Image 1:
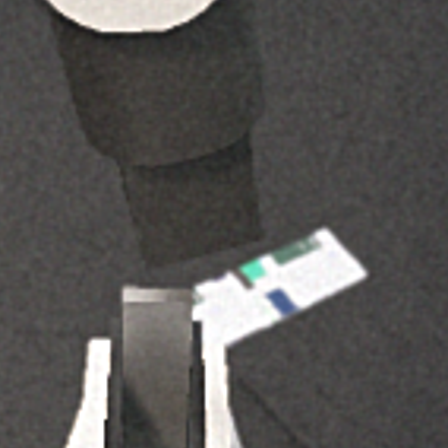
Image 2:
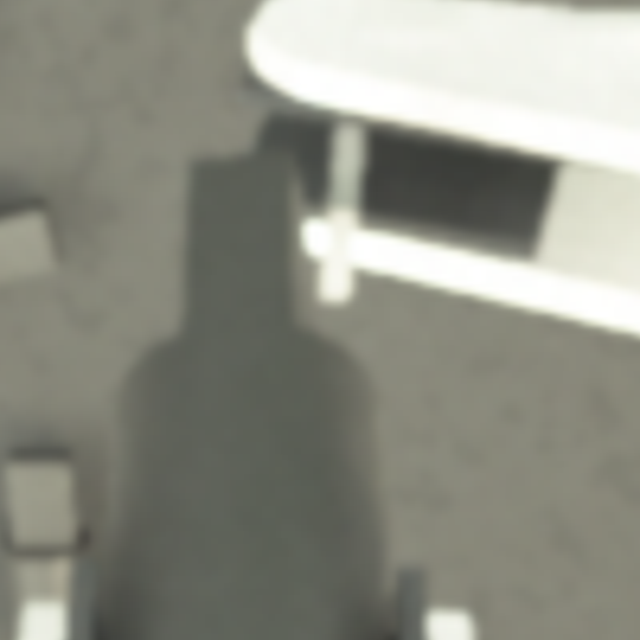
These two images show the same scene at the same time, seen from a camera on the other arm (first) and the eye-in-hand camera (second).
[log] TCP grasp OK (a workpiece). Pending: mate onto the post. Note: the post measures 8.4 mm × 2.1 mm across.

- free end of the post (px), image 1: [158, 295]
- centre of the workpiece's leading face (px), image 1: [197, 231]
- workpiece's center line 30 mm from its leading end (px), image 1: [159, 39]
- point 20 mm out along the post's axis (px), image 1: [161, 170]
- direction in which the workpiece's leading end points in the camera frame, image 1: [0.15, 0.60, 0.78]
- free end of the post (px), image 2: [338, 255]
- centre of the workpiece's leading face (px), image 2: [254, 222]
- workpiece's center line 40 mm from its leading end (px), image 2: [246, 608]
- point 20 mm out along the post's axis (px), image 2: [326, 395]
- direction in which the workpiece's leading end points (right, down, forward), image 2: [0.01, -0.75, 0.66]
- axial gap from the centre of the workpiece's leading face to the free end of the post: 3.8 mm
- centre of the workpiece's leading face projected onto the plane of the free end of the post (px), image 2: [257, 198]
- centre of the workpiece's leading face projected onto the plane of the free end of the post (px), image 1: [196, 253]

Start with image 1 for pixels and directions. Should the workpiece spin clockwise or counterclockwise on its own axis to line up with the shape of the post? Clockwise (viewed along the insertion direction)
clockwise

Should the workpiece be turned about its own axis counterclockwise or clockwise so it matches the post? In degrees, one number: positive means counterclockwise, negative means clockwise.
-13

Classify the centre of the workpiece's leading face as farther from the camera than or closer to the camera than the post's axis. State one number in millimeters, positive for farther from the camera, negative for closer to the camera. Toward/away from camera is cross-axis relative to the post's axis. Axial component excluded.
7.1

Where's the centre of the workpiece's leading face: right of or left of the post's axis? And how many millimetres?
right, 4.4 mm

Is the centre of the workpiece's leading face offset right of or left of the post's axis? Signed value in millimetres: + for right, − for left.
4.4

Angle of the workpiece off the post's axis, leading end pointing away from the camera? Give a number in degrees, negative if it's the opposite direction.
4

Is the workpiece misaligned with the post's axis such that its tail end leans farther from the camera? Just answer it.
no

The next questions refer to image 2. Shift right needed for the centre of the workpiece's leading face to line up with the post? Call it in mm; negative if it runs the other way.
7.0

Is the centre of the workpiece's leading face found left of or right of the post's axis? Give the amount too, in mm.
left, 7.0 mm
